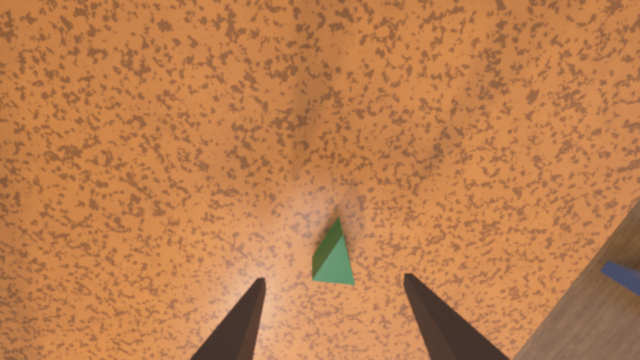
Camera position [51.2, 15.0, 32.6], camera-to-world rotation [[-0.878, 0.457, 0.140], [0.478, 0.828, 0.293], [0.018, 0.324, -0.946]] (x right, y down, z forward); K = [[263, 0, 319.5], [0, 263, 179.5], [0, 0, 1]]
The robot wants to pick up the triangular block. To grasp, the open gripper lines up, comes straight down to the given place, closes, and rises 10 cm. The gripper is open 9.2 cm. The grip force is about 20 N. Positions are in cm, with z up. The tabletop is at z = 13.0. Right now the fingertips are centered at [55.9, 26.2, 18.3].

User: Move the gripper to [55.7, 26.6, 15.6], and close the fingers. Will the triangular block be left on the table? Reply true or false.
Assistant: false
